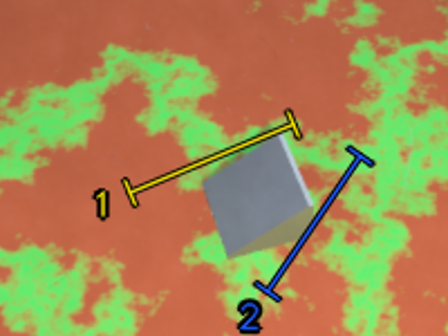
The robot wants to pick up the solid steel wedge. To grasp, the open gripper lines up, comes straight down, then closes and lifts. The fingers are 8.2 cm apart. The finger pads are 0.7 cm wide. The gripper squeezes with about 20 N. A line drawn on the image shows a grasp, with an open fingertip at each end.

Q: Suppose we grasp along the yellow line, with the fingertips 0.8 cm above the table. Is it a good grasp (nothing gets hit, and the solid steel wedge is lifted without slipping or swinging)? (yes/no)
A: no
